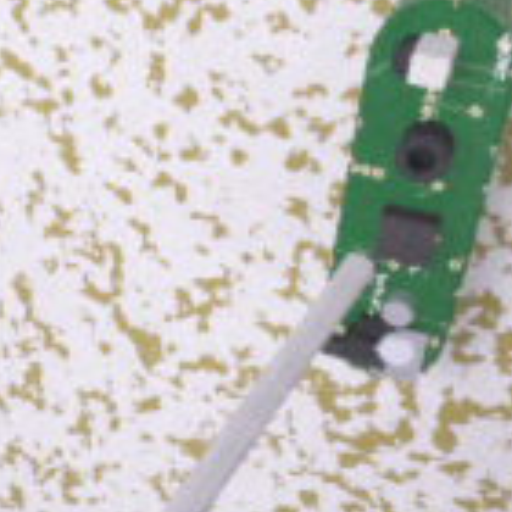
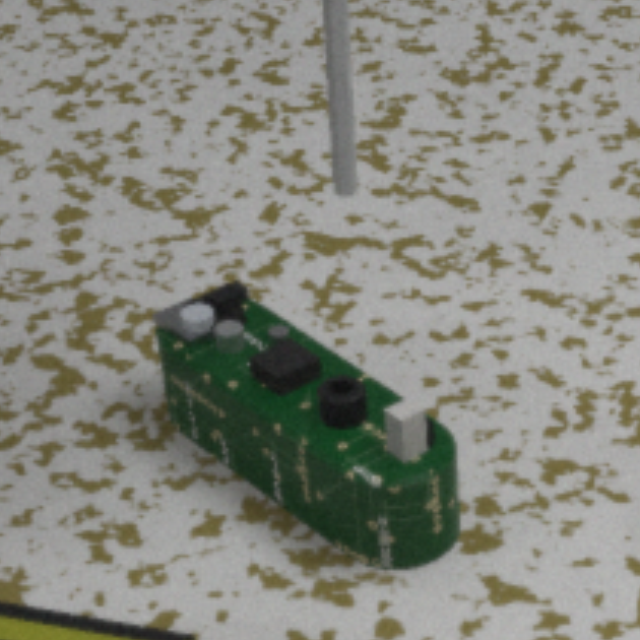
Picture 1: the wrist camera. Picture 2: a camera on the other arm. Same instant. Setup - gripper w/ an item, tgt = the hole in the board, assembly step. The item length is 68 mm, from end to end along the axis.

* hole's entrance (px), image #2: (341, 387)
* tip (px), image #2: (345, 193)
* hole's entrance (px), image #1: (420, 160)
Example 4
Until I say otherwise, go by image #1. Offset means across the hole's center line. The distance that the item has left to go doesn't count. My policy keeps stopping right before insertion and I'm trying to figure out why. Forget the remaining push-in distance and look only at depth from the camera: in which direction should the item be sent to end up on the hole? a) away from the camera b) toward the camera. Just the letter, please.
a
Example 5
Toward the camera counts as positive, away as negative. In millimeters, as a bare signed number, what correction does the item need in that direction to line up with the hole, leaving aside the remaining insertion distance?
-4
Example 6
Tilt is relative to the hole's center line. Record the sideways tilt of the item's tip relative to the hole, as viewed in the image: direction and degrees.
Right, 8.4°
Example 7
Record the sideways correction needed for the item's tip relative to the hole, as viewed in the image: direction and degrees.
Left, 8.4°
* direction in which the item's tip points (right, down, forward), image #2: [-0.02, 0.89, 0.46]
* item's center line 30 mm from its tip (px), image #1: (222, 458)
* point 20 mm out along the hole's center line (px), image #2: (330, 273)
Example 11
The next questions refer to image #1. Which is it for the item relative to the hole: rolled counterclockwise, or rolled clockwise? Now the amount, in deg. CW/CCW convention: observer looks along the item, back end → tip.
Can't tell exactly from this view: somewhere between 7.0° clockwise and 30.0° counterclockwise. A closer look or another angle would help.
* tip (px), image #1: (361, 263)
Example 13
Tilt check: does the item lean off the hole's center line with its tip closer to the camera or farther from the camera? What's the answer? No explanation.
closer
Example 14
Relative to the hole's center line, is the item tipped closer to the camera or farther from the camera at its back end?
farther
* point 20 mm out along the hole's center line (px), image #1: (389, 233)
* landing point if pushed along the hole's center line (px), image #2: (363, 397)
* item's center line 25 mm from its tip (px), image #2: (335, 8)
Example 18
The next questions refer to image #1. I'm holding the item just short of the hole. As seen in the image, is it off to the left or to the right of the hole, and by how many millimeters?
To the left, 2 mm
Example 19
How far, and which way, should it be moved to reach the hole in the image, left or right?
2 mm right
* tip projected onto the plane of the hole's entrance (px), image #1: (420, 131)
